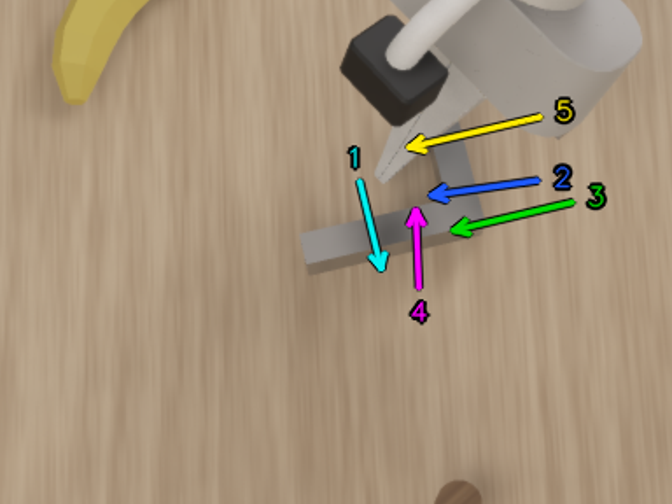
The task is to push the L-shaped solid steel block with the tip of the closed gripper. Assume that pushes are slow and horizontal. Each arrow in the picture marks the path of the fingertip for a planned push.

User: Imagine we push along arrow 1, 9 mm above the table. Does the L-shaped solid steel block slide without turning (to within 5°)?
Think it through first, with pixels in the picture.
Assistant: The push goes from [359, 181] to [381, 268].
In the picture, it goes mostly down.
The center of mass is at [414, 197].
The push's line passes left of the center of mass.
Pushing down, left of the center of mass, turns it counterclockwise.
Answer: No.
